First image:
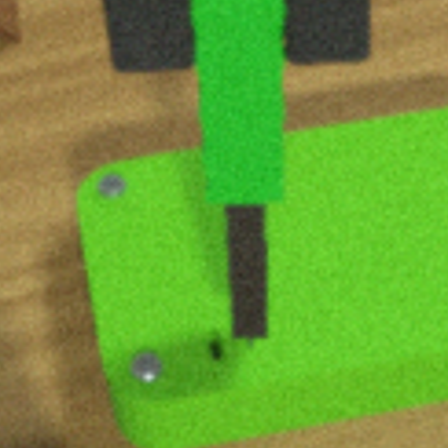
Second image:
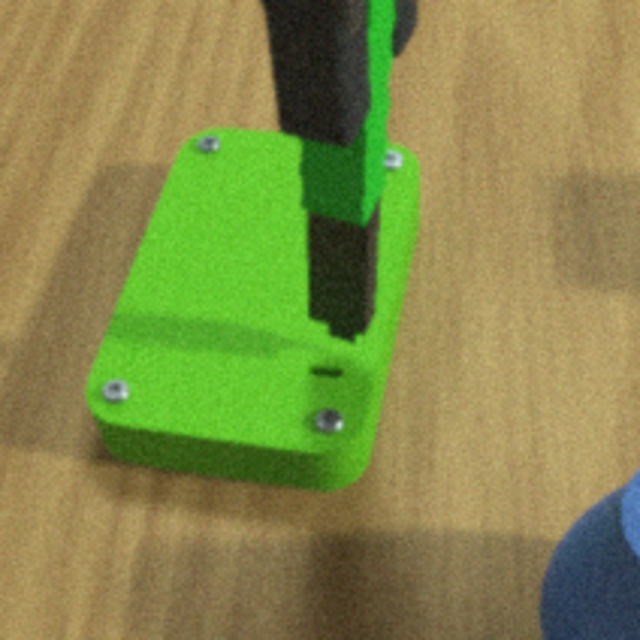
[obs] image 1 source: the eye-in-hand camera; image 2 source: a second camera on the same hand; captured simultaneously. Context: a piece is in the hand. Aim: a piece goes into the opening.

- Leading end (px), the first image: [250, 334]
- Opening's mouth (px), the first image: [214, 342]
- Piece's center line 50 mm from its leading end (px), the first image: [239, 51]
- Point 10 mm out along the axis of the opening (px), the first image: [209, 293]
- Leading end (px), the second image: [341, 338]
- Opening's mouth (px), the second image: [324, 371]
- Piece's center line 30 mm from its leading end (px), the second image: [343, 202]
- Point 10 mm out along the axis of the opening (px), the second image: [319, 331]
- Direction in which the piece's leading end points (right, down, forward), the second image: [0.00, 0.59, 0.81]
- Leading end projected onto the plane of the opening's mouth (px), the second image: [342, 349]
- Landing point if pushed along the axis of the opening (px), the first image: [251, 347]
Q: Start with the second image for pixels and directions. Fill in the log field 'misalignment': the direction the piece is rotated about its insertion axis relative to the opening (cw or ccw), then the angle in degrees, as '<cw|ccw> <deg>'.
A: cw 10
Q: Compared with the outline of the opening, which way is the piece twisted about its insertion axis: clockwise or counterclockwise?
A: It's twisted clockwise.
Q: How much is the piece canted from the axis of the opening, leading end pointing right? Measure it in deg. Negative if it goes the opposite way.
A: -4
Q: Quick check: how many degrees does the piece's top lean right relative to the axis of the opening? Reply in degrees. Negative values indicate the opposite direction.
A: 4
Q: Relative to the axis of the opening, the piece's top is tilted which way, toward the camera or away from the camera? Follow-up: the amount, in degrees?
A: 0°
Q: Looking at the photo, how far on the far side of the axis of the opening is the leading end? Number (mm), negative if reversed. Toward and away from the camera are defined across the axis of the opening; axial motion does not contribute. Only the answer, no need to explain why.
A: 4
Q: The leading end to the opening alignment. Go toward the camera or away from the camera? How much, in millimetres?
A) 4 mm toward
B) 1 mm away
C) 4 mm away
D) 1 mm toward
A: A
